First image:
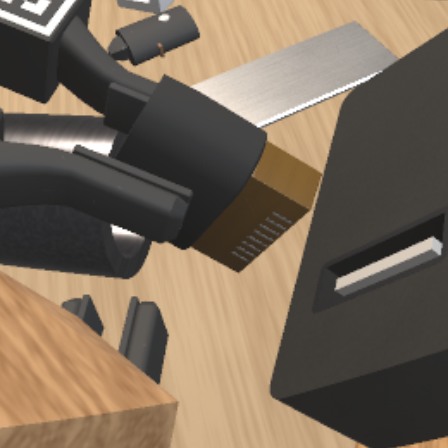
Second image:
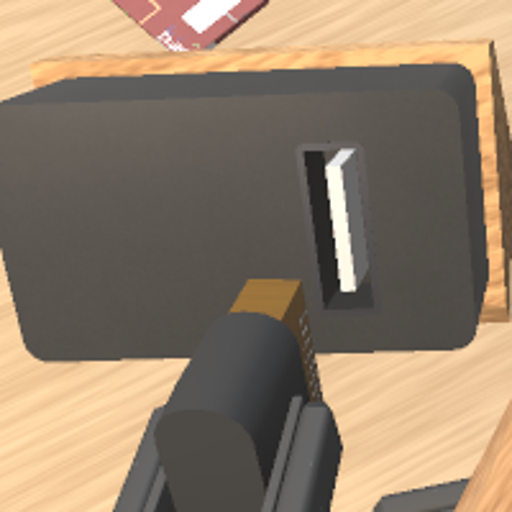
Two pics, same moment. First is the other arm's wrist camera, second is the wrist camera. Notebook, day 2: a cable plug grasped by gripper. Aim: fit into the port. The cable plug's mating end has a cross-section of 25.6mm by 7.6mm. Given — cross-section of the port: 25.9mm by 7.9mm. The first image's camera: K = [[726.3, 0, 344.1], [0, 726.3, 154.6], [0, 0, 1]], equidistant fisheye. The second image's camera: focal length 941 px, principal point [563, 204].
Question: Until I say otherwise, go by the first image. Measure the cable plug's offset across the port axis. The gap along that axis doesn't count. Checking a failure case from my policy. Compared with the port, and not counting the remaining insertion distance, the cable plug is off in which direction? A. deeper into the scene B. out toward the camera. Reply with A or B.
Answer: A
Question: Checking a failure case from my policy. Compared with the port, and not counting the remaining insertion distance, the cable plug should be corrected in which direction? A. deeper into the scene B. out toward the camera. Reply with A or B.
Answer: B
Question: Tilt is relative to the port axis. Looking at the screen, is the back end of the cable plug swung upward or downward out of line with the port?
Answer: downward
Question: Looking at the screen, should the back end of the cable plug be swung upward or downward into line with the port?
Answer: upward
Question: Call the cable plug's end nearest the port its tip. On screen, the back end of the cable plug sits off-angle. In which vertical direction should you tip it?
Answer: Up
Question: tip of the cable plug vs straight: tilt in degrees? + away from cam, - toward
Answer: -10°
